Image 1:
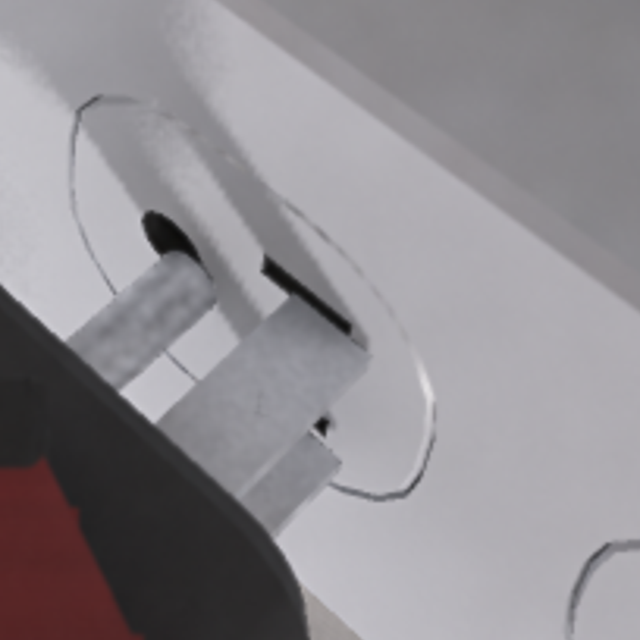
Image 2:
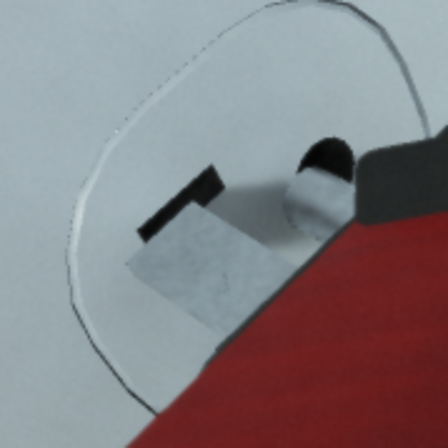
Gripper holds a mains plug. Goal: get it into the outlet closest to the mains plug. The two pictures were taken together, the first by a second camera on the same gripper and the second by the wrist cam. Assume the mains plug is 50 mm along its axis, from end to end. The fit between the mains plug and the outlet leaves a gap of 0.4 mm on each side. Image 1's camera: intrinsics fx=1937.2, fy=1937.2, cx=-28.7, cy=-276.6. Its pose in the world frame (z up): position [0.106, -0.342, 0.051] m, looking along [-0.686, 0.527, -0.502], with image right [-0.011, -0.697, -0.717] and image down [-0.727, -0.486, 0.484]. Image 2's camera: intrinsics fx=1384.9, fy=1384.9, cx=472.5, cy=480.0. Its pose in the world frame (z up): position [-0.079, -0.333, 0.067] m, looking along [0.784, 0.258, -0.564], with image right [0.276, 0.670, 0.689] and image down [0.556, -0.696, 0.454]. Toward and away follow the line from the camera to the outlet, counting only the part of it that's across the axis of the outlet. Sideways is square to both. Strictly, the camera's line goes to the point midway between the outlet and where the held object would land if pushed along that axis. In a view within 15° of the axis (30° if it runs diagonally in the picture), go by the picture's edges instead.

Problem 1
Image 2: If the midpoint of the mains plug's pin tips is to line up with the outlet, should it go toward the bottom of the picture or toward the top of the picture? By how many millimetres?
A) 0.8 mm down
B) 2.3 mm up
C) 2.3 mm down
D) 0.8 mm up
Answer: B
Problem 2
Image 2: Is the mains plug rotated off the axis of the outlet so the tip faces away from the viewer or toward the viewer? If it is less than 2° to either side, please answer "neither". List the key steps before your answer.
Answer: Tip at (247, 247)
10 mm back along its center line: (338, 305)
If it were straight, that would be at (334, 300)
The difference has a component of 6.3 px away from the viewer
At about 10.0 px/mm, that's 6.3 / 10.0 = 0.6 mm
Its rear end leans asin(0.6 / 10) = 3° that way, so its tip points toward the viewer
Answer: toward
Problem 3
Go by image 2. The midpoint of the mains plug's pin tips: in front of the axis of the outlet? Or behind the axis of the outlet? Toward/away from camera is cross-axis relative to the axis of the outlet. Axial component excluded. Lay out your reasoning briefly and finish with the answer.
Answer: Image 2: tip at (247, 247), outlet at (270, 225)
Image 1: tip at (260, 331), outlet at (236, 298)
Let g be the gap along the axis, d the offset away from image 2's camera, and s the offset downward in image 2
s ≈ 2.3 mm
In image 2 it looks -0.6 mm out along the axis: 0.68 g + 0.73 d - 0.01 s = -0.6
In image 1 it looks 0.3 mm out along the axis: 0.9 g - 0.33 d - 0.28 s = 0.3
Solving: g = 0.6 mm, d = -1.3 mm
Answer: in front
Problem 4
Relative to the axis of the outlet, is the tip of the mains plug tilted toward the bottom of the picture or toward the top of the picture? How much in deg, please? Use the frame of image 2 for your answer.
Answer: 1° up
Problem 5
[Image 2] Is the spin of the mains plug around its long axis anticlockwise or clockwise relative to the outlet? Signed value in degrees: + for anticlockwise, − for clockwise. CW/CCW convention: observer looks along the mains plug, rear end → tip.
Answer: 1
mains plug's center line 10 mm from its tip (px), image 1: (160, 424)
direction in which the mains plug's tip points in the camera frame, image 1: [0.72, -0.43, 0.54]
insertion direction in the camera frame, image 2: [-0.69, -0.45, 0.56]
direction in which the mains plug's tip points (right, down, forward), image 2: [-0.71, -0.48, 0.51]
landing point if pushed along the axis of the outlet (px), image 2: (243, 245)
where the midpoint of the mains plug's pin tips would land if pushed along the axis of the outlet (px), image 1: (265, 325)
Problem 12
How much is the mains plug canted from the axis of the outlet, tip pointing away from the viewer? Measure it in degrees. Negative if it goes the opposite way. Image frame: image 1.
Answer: 3
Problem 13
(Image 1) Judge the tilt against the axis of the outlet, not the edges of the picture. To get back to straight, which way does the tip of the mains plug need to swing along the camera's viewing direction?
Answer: Toward the camera
